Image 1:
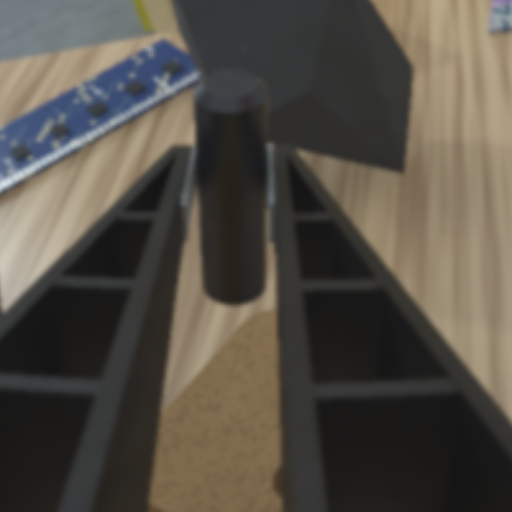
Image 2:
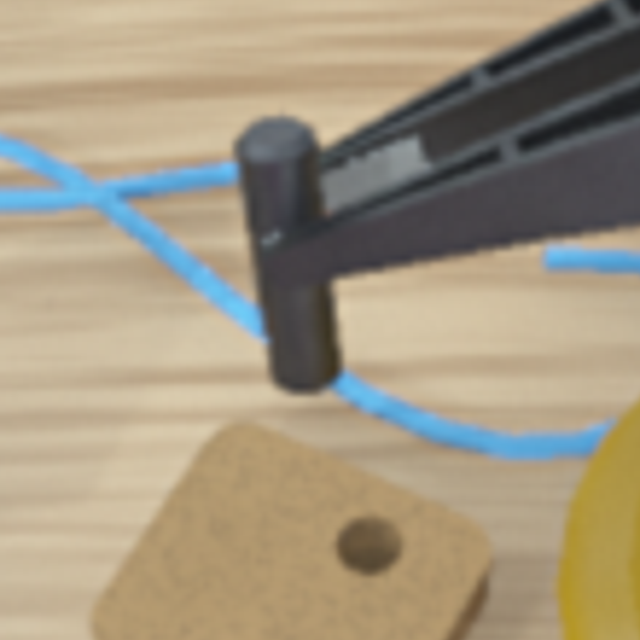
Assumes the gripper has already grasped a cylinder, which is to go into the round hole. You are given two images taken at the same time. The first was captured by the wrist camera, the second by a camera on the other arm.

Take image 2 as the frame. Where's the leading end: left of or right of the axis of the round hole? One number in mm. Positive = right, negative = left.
-5.1

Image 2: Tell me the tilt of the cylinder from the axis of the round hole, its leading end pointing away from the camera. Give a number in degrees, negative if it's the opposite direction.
-16

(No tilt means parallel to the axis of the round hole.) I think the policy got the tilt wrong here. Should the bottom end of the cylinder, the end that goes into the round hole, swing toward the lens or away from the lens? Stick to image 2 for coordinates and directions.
away
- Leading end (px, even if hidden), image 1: (234, 289)
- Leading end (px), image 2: (307, 379)
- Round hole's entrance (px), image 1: (301, 477)
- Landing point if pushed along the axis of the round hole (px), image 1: (308, 452)
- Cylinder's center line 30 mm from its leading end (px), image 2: (278, 163)
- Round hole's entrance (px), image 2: (369, 545)

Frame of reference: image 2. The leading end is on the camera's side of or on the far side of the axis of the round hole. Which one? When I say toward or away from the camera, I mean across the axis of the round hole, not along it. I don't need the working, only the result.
Far side

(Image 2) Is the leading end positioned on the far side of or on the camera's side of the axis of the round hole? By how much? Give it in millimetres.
Far side, 1.4 mm
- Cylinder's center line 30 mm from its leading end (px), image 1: (230, 112)
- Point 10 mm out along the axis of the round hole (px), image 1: (285, 445)
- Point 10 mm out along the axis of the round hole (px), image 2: (365, 511)
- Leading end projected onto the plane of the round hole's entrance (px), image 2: (333, 541)
